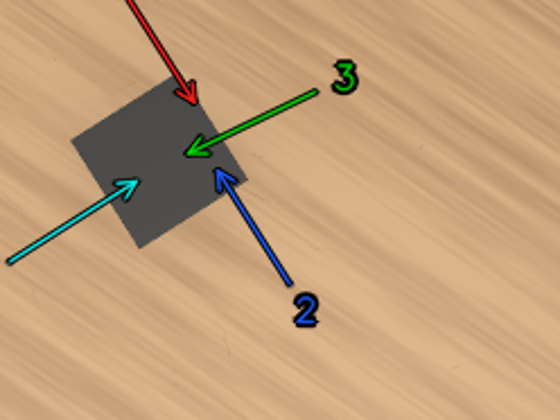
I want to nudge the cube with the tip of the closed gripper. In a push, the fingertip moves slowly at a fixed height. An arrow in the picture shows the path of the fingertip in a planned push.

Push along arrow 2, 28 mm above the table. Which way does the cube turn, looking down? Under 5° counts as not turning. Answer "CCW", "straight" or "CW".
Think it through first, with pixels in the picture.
The push goes from (289, 284) to (217, 170).
In the picture, it goes mostly up.
The center of mass is at (161, 163).
The push's line passes right of the center of mass.
Pushing up, right of the center of mass, turns it counterclockwise.
Answer: CCW
